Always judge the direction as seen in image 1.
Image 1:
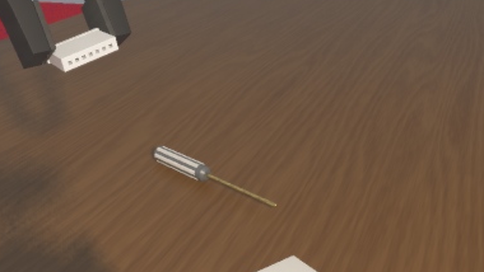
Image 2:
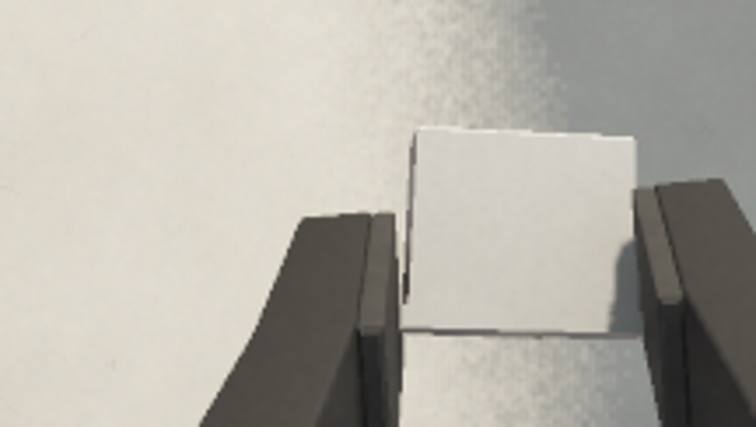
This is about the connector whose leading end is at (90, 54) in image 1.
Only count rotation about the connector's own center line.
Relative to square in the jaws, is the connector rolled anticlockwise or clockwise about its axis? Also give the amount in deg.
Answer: 11.5° anticlockwise
